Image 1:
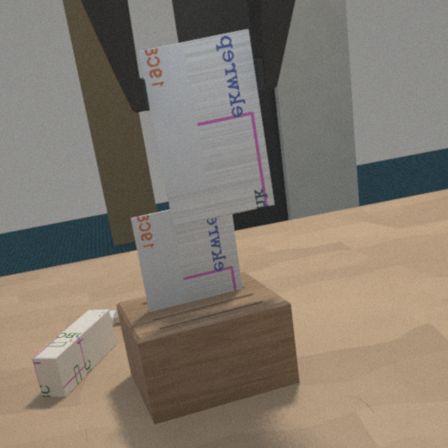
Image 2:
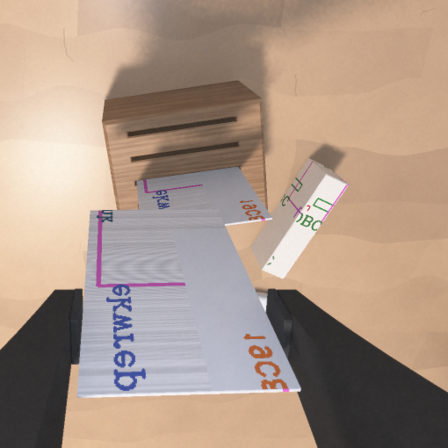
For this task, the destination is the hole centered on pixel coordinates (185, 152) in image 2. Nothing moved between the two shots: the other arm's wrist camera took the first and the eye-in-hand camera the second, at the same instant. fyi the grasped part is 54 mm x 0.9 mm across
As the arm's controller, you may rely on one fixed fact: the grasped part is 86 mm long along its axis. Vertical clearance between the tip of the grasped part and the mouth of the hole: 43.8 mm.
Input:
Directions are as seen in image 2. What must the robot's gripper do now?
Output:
Swing the grasped part's tail end 2° closer to the camera, pivoting on its tip. Roll it 9° counterclockwise, as seen from its tail end. Shift the grasped part 21.1 mm right and 3.9 mm closer to the camera. Then slide it straight in.
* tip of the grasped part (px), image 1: (224, 215)
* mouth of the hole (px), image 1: (203, 306)
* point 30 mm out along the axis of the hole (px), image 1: (194, 252)
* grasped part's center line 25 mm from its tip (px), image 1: (215, 167)
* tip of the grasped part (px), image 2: (153, 210)
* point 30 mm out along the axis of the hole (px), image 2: (194, 175)
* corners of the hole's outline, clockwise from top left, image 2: (131, 157), (238, 142), (239, 146), (131, 161)
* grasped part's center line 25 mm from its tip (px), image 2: (160, 244)
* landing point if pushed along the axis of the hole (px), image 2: (147, 169)
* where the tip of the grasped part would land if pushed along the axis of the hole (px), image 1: (235, 293)
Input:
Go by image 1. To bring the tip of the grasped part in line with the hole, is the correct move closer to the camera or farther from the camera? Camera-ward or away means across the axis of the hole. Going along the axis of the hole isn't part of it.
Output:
closer
